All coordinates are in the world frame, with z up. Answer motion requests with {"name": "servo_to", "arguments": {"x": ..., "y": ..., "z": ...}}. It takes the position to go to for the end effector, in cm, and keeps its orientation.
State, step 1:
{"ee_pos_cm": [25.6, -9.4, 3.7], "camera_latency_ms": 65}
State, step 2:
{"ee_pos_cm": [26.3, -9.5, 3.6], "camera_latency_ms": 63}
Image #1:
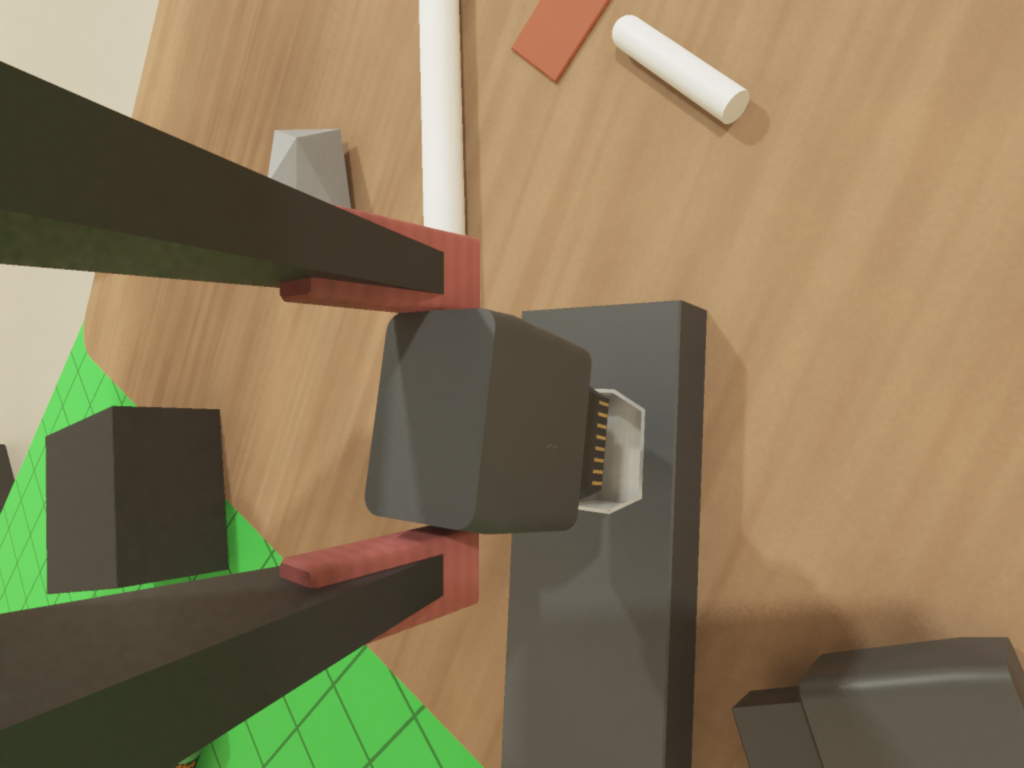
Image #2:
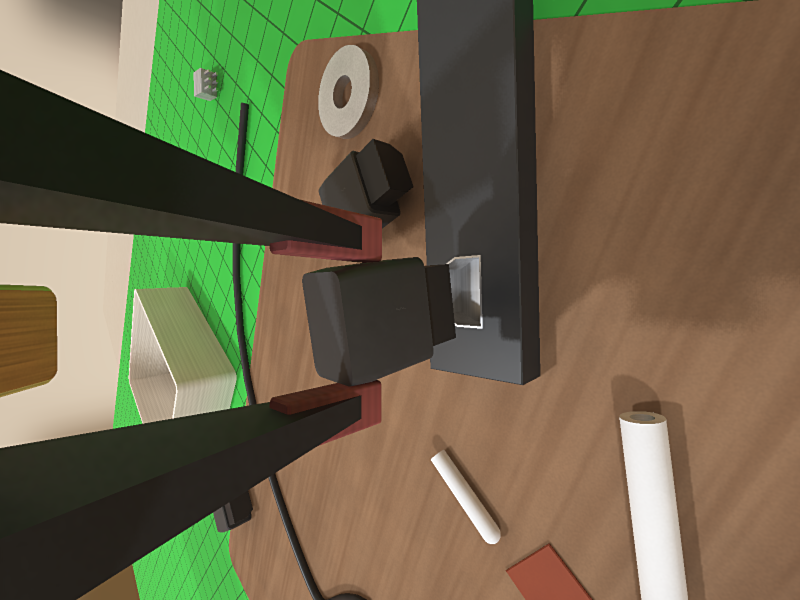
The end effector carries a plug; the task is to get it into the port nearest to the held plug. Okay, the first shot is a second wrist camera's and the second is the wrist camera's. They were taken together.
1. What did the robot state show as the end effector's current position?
[26.3, -9.5, 3.6]

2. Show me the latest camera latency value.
63 ms

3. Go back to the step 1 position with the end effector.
{"name": "servo_to", "arguments": {"x": 25.6, "y": -9.4, "z": 3.7}}
